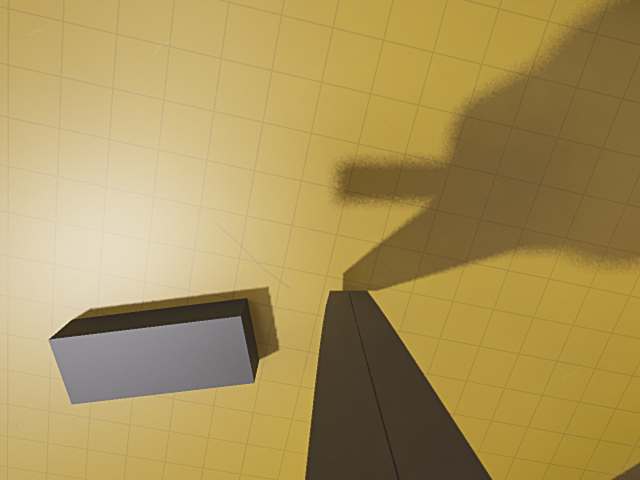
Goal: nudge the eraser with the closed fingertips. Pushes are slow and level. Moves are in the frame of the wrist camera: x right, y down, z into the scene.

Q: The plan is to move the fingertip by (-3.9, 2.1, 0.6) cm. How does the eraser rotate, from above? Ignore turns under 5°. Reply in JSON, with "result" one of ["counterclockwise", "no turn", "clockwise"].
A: {"result": "clockwise"}

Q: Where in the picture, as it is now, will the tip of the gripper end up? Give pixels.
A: (223, 363)

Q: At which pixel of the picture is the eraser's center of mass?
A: (160, 350)
